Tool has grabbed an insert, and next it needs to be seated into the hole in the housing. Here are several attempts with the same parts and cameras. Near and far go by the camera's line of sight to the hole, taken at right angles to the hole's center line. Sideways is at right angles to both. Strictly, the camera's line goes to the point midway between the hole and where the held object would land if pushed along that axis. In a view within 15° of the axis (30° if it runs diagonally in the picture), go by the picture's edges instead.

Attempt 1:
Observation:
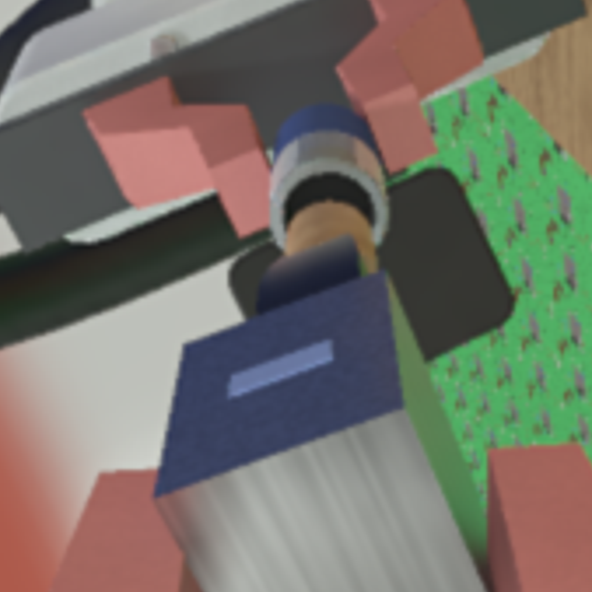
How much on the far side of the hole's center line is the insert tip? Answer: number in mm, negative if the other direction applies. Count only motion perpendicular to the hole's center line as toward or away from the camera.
0.0
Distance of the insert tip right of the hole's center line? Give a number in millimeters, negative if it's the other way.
0.0
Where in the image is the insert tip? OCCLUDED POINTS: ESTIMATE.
(329, 236)
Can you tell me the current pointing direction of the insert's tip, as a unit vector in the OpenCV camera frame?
[-0.09, -0.42, 0.90]

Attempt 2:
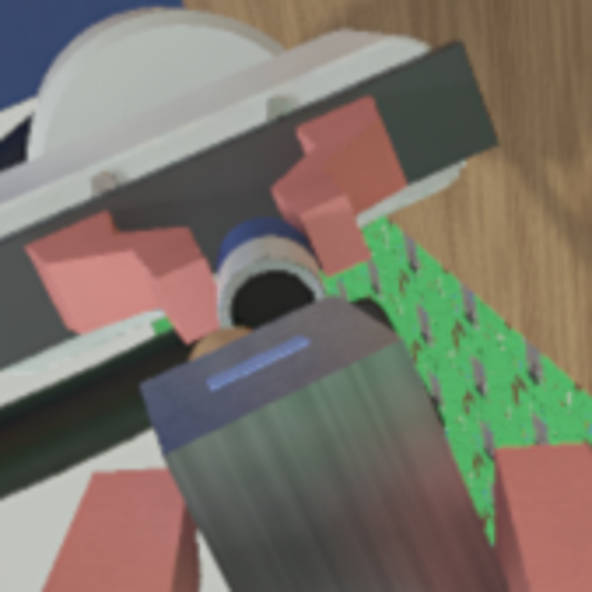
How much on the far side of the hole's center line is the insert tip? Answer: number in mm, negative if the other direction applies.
1.7
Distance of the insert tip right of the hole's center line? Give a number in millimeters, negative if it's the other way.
-6.0
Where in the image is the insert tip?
(230, 366)
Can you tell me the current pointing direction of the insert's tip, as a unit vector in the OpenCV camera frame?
[-0.29, -0.14, 0.95]

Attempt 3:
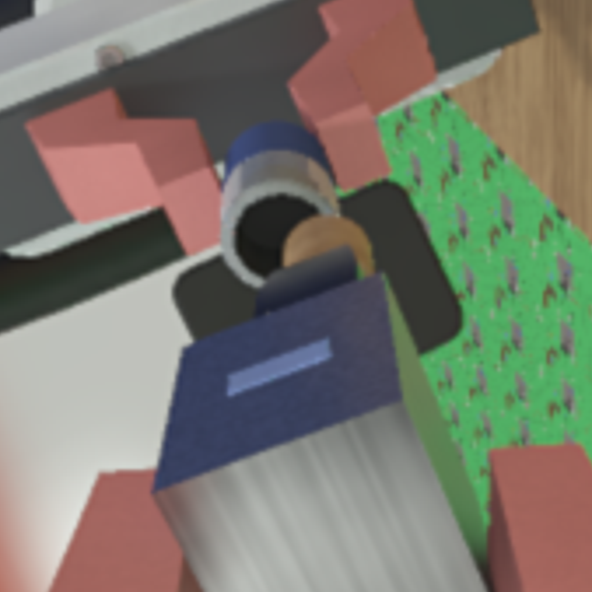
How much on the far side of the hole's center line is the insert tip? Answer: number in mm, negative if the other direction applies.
0.6
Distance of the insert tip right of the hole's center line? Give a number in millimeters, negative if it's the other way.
5.2
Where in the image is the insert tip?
(327, 250)
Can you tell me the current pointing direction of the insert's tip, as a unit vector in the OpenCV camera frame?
[-0.10, -0.39, 0.91]

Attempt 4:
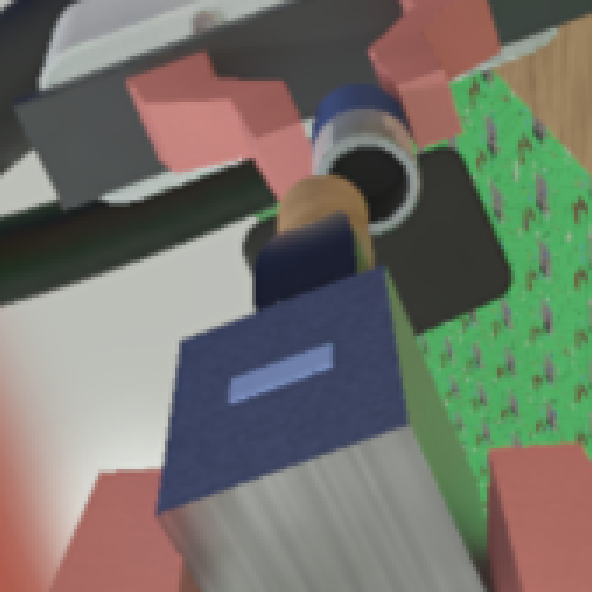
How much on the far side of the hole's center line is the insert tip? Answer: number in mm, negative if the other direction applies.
-6.5
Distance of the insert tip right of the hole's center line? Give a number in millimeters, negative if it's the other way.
-5.7
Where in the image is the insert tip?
(322, 208)
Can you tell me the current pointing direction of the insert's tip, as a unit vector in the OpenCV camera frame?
[-0.11, -0.48, 0.87]

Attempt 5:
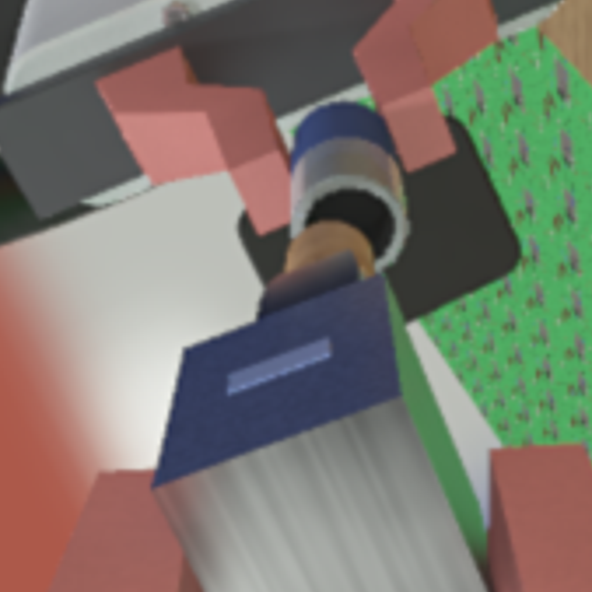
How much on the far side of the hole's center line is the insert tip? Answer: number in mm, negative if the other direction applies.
-0.7
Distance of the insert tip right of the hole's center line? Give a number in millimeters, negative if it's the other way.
-2.5
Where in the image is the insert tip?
(329, 257)
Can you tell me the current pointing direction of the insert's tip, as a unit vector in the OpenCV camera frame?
[-0.09, -0.38, 0.92]

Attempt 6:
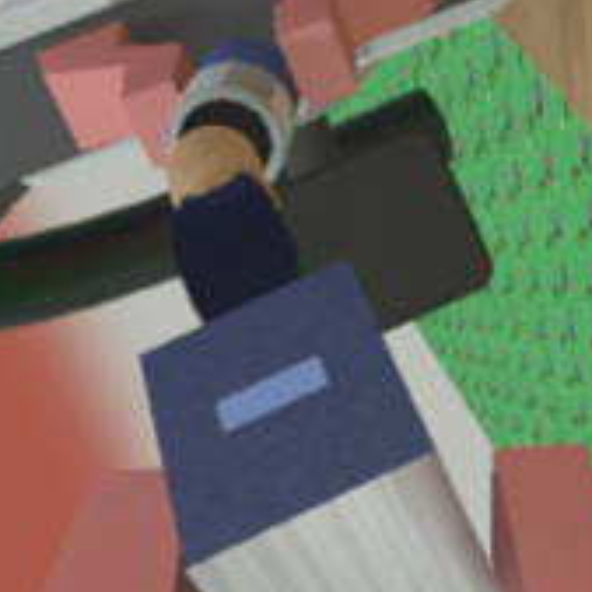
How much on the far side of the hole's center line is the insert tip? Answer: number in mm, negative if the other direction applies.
-2.1
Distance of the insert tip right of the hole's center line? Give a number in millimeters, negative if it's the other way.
-1.0
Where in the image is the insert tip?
(209, 159)
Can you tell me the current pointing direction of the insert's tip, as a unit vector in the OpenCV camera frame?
[-0.32, -0.57, 0.76]

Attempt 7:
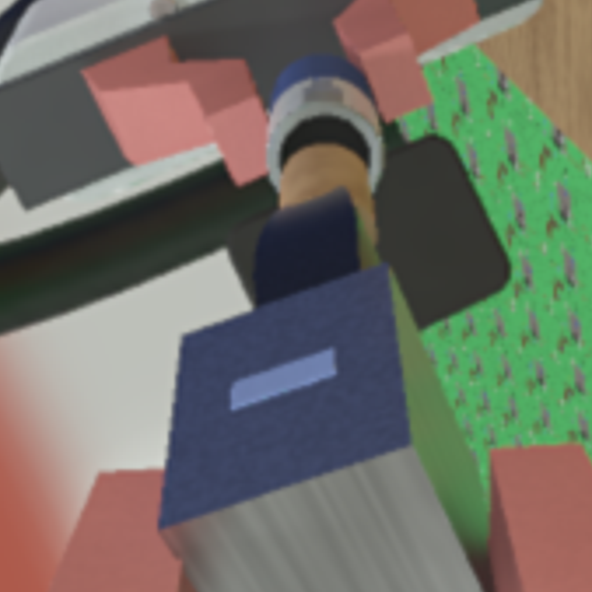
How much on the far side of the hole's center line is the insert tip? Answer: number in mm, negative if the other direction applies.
-1.9
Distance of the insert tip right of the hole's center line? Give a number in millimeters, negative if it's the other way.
-0.1
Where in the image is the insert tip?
(324, 177)
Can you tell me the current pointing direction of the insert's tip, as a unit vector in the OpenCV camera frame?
[-0.10, -0.54, 0.83]

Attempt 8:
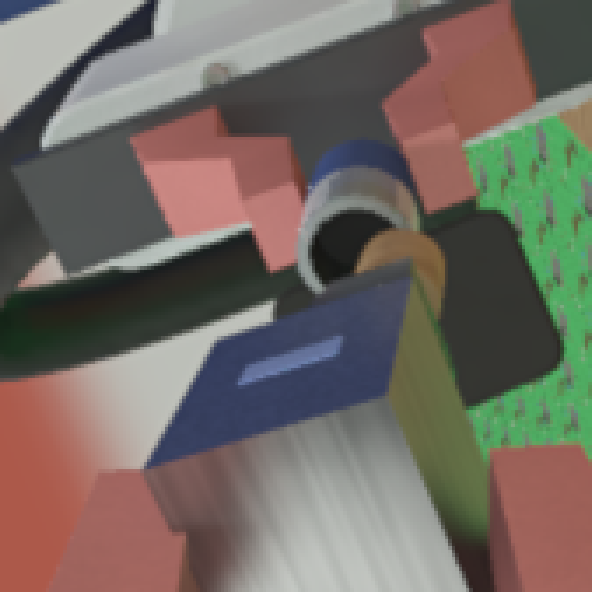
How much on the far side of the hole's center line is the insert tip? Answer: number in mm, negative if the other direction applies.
0.7
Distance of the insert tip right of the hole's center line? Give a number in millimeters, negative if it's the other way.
5.5
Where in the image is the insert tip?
(403, 264)
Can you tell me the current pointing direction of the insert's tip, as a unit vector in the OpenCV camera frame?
[0.05, -0.36, 0.93]
